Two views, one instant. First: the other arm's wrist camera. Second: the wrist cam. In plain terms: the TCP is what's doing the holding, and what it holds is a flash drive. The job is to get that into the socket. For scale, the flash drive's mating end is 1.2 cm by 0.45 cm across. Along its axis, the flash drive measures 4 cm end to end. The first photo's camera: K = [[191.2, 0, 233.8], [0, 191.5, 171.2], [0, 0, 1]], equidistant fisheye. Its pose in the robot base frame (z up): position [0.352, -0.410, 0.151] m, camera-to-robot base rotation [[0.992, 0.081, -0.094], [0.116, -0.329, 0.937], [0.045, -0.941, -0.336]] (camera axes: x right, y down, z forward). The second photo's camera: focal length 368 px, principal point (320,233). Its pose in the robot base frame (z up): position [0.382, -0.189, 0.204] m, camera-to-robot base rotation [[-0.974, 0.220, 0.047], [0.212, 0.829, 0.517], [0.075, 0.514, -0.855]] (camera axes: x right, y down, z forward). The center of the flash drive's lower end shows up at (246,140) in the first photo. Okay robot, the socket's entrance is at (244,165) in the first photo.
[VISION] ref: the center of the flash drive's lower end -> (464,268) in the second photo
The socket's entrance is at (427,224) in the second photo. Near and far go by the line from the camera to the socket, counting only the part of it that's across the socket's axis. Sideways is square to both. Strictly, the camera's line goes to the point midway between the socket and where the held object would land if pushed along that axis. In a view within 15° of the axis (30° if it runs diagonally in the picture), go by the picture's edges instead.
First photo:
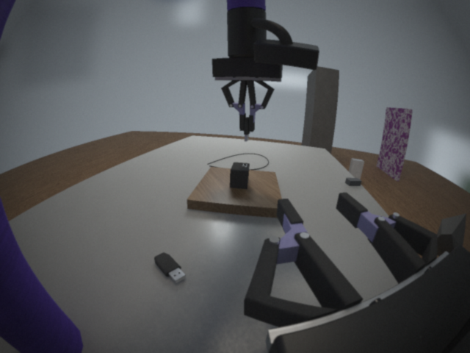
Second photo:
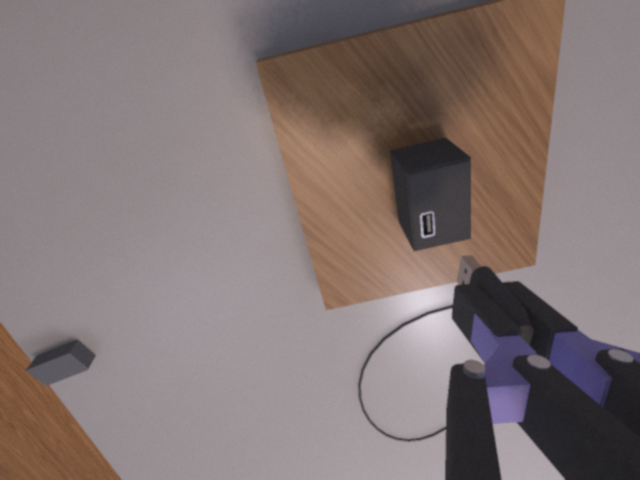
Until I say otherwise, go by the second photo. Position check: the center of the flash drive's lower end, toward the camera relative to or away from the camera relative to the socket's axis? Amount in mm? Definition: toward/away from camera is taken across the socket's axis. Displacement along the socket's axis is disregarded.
Toward, 5.9 mm
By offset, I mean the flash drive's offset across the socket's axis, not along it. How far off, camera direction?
5.9 mm too close to the camera.
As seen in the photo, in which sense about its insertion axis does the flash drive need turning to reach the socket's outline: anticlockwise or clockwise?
anticlockwise
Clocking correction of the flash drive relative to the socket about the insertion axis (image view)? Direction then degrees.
CCW 11 deg
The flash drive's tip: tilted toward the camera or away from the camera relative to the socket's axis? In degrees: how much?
Away, 3°
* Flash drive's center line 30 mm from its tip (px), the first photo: (247,123)
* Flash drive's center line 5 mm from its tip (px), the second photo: (469,275)
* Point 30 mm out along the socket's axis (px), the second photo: (450,259)
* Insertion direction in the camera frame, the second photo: [-0.08, -0.51, 0.85]
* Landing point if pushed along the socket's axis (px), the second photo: (426,213)
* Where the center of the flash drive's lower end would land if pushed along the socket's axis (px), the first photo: (244,166)
